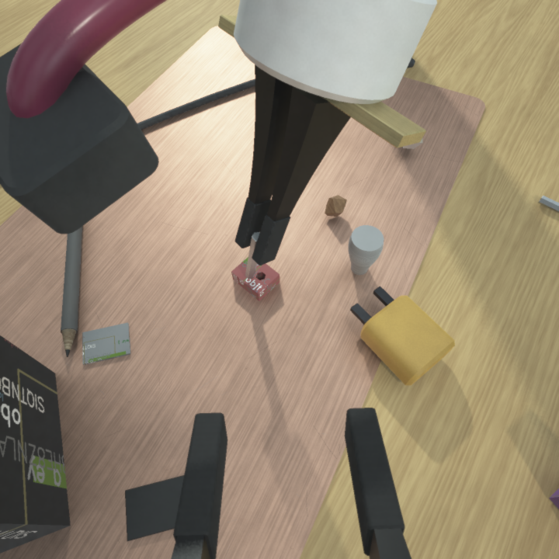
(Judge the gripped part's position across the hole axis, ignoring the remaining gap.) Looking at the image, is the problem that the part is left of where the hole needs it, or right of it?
It's left of it.
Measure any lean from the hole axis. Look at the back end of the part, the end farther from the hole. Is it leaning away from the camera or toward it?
Toward it
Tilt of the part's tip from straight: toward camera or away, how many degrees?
Away, 9°
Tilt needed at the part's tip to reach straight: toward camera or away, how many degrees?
Toward, 9°
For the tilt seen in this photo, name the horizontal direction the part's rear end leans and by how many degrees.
Right, 8°
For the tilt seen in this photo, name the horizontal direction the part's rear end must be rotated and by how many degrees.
Left, 8°
